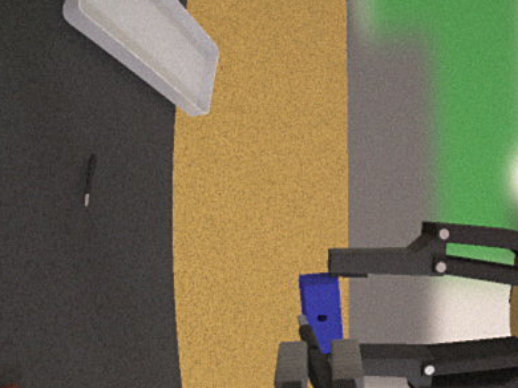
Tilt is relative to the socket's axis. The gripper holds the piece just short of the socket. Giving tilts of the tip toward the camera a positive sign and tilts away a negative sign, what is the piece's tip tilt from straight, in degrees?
+12°
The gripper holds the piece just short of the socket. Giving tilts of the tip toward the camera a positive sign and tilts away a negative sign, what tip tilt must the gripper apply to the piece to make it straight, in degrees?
-12°
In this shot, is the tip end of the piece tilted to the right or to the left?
It's tilted to the left.
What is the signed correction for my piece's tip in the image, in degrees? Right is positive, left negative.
9°
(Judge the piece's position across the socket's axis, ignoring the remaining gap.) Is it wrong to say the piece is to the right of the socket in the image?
Yes
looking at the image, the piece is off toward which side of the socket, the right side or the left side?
the left side
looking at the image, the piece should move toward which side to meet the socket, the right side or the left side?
the right side
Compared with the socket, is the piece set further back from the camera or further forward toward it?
Further forward
